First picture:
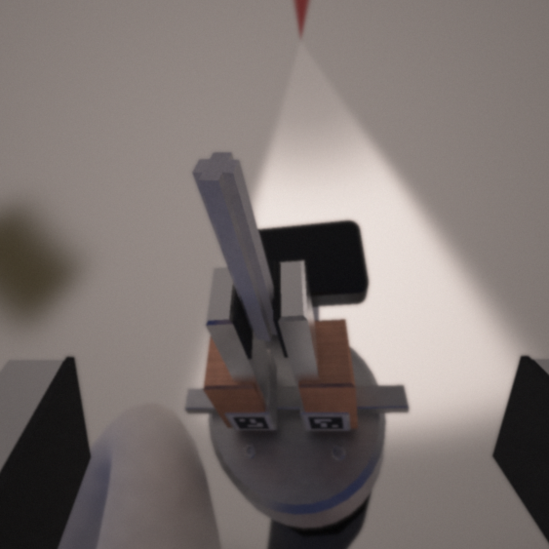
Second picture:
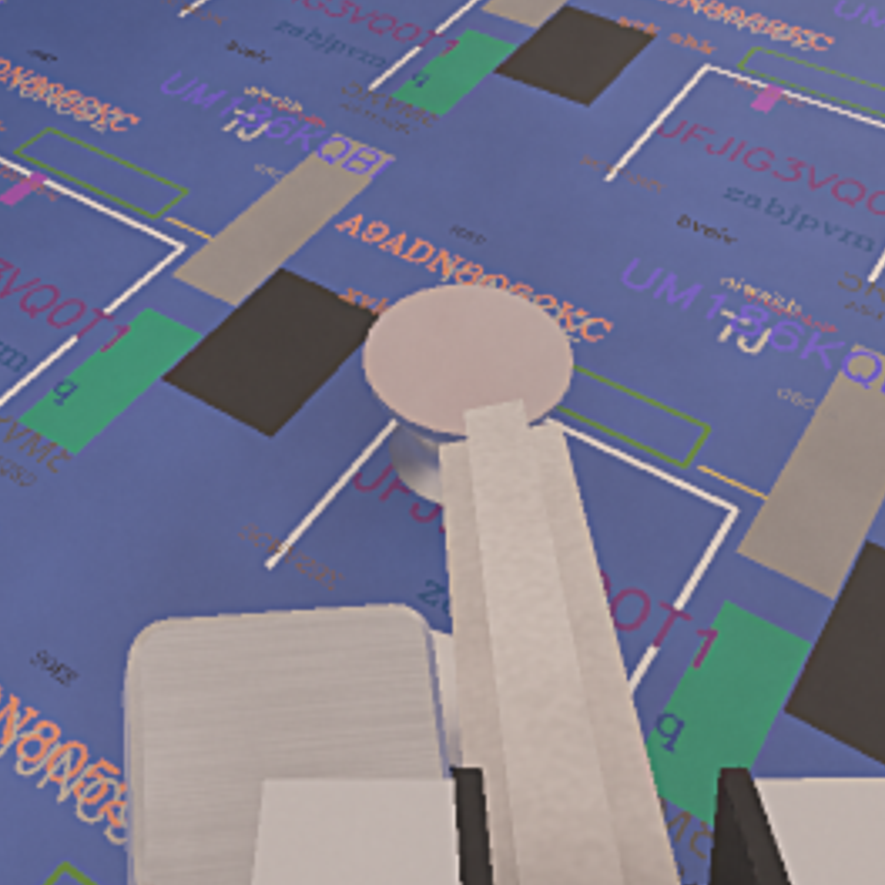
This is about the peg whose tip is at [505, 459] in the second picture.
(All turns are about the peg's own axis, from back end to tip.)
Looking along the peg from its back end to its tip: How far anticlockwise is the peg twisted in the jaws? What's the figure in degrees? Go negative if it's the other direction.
12
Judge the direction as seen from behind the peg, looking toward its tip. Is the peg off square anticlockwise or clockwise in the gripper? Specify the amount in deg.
Anticlockwise, 12 deg
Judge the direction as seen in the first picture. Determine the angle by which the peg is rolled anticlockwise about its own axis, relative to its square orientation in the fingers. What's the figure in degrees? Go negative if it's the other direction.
-12
